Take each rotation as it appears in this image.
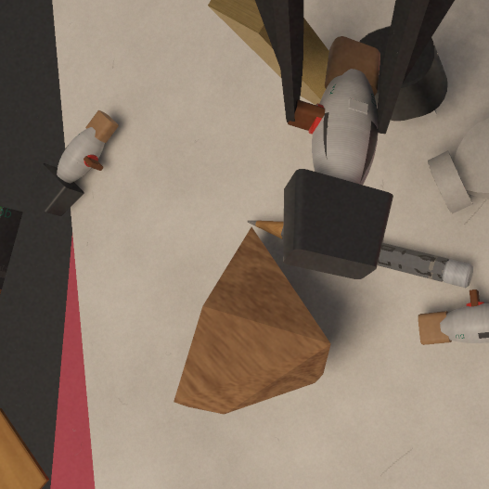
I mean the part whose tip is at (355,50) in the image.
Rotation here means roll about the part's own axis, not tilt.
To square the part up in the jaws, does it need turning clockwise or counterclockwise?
counterclockwise
